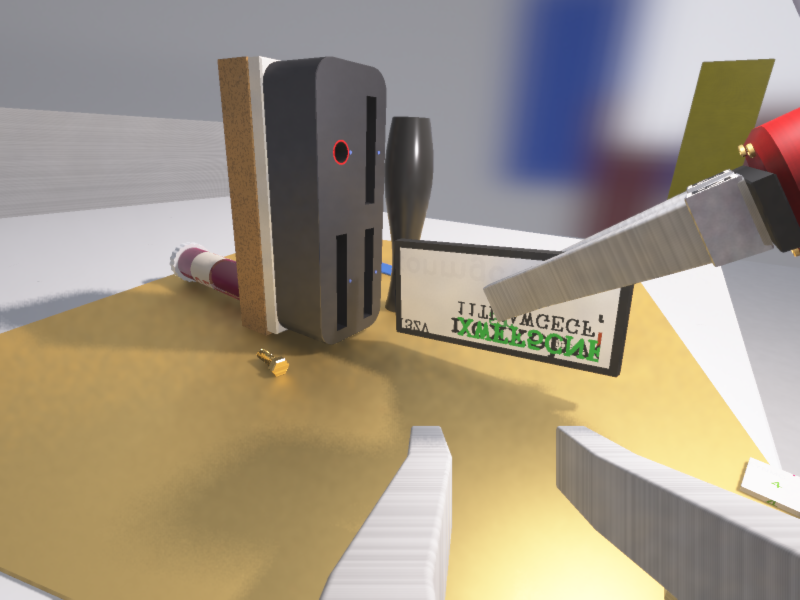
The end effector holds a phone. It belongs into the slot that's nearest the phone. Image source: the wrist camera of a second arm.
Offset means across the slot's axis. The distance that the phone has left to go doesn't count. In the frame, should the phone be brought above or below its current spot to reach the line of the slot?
Above

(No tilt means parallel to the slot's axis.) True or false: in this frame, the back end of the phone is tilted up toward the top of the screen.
True

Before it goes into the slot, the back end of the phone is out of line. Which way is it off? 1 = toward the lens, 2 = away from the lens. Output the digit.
2

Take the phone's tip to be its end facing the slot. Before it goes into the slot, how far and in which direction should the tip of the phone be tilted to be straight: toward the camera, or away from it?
2° away from the camera

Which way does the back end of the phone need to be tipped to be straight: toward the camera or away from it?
The back end needs to be tipped toward the camera.
